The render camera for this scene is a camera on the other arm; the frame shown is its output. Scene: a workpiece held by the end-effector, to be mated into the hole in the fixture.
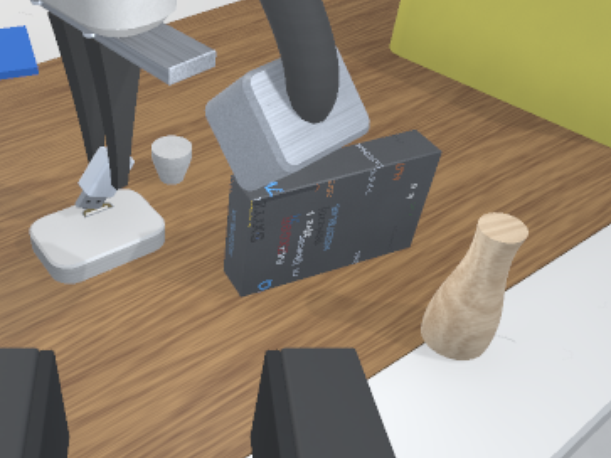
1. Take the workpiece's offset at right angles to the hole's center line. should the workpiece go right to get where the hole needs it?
yes
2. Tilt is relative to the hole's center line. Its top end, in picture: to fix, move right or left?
left
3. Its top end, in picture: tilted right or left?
right
